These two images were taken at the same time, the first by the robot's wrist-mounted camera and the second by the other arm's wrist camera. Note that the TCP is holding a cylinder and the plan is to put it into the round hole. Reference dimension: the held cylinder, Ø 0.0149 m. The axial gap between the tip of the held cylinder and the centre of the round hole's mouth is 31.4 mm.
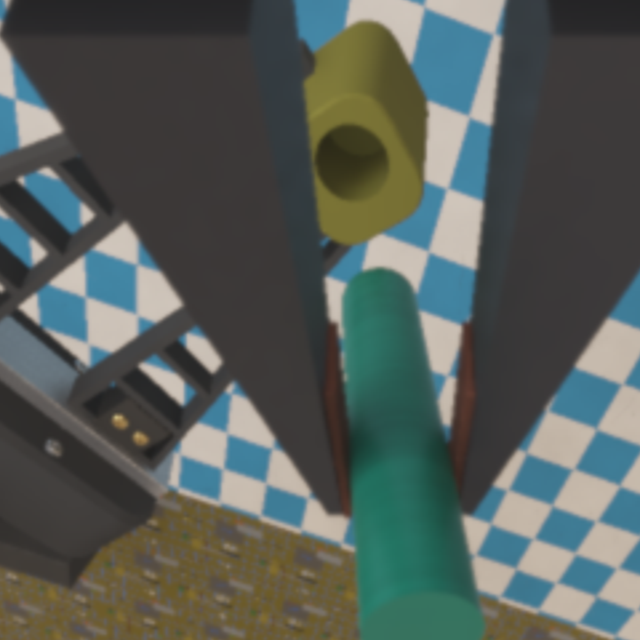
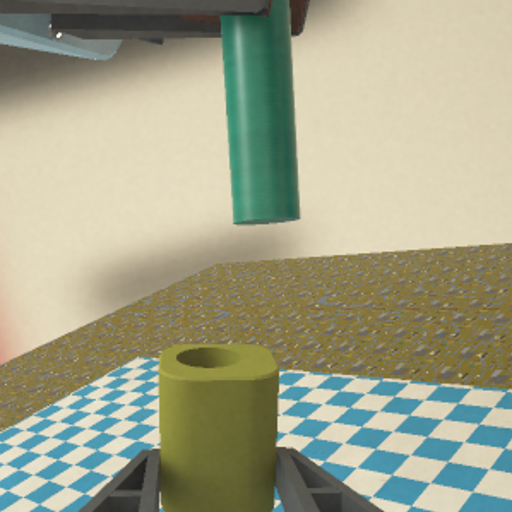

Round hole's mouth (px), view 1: [352, 164]
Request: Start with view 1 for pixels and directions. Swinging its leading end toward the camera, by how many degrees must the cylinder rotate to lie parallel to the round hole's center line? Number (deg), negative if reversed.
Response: 10
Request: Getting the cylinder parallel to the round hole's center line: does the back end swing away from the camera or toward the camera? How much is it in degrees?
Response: Away, 10 degrees
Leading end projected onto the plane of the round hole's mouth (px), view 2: [262, 355]
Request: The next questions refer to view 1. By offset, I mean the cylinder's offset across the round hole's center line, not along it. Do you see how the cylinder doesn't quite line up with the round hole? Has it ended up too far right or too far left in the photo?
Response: It's ended up too far right.
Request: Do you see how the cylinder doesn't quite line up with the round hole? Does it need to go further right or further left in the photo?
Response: It needs to go further left.
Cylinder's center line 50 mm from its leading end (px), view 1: [400, 467]
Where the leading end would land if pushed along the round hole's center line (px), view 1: [388, 215]
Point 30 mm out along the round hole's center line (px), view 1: [337, 248]
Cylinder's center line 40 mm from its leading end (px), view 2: [255, 33]
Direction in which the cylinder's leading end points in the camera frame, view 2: [0.07, 0.99, 0.11]
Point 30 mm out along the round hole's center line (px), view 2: [209, 228]
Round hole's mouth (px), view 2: [208, 357]
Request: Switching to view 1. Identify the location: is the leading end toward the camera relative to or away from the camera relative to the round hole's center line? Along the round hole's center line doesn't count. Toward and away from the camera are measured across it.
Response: Away
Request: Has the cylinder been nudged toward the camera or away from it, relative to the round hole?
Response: Away from it
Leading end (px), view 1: [379, 305]
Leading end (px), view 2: [266, 221]
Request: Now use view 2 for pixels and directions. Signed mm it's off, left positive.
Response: -12.8 mm
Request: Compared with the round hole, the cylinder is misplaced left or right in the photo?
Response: Right
